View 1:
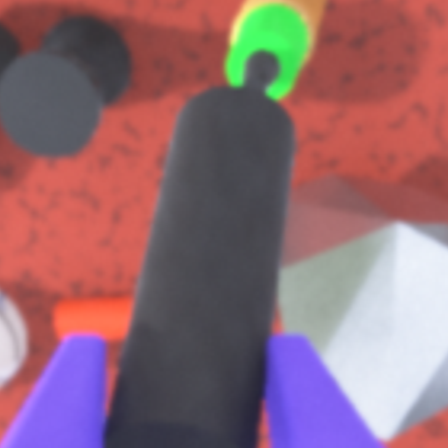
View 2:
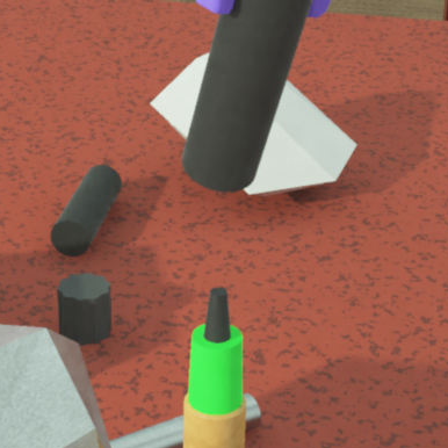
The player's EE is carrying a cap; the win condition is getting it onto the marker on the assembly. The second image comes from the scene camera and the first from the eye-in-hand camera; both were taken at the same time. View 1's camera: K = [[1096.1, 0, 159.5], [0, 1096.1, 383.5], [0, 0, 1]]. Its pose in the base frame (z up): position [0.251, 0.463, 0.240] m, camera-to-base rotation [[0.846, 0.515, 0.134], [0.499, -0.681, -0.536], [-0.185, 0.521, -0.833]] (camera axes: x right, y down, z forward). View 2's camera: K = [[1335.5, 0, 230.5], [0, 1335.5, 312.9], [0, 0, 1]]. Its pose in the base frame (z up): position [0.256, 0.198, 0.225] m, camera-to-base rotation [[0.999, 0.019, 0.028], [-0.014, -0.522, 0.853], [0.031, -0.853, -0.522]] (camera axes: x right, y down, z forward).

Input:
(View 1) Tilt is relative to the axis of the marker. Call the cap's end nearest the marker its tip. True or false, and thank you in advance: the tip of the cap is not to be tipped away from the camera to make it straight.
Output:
False
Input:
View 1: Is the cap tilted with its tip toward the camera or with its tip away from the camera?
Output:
It's tilted 18° with its tip toward the camera.
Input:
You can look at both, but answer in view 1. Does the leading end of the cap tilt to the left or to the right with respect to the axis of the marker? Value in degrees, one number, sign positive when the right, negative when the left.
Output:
-7
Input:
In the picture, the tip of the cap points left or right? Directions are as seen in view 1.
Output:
left
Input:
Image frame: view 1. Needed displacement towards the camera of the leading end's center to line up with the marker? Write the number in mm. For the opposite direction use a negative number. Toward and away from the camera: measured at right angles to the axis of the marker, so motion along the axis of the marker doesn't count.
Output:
-2.4
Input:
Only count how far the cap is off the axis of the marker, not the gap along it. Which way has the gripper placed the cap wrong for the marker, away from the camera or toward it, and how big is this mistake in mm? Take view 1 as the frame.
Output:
Toward the camera, 2.4 mm.
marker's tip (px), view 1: [253, 89]
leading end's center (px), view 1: [235, 134]
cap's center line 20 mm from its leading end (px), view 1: [212, 259]
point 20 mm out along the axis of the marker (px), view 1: [234, 139]
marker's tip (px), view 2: [218, 291]
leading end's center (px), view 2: [218, 166]
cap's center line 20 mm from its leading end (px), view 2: [243, 81]
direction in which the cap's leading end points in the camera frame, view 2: [-0.22, 0.65, 0.73]
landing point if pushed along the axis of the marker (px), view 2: [215, 285]
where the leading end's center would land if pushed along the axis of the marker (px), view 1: [259, 71]
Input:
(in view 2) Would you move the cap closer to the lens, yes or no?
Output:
Yes
